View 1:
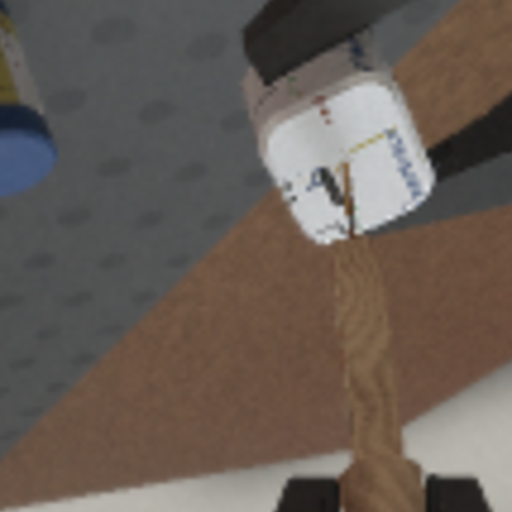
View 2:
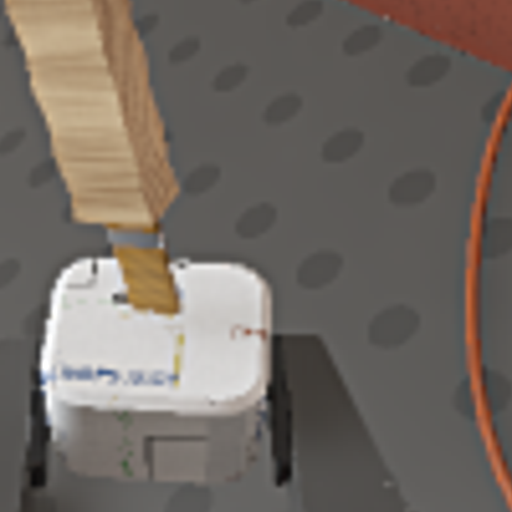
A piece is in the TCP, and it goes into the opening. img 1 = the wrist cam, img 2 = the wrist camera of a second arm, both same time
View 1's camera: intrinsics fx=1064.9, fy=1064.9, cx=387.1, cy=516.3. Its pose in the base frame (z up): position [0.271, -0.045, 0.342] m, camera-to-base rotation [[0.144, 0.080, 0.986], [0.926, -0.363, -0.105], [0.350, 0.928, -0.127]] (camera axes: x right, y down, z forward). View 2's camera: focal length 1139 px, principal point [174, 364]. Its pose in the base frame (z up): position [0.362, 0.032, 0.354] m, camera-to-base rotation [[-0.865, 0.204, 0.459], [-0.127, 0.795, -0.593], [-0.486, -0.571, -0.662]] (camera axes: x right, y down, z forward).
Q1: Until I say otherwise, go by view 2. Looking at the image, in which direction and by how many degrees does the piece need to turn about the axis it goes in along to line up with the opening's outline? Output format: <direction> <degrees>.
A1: counterclockwise 19
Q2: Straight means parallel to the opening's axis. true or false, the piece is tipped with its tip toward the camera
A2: true
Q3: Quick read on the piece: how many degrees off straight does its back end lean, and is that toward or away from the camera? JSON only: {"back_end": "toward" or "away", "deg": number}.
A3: {"back_end": "away", "deg": 14}
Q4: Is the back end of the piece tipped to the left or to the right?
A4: left
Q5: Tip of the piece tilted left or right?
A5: Right
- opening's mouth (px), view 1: [332, 188]
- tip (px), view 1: [345, 177]
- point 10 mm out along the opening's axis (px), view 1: [346, 228]
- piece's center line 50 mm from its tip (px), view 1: [381, 488]
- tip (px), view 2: [157, 310]
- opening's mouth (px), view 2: [144, 299]
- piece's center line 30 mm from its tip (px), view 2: [88, 70]
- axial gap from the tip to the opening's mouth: 1.3 mm
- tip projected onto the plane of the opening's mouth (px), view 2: [157, 317]
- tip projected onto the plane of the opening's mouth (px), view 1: [343, 171]
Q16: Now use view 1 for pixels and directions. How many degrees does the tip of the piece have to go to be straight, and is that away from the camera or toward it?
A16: 15°, away from the camera
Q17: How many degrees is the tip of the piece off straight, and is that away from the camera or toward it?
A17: 15°, toward the camera
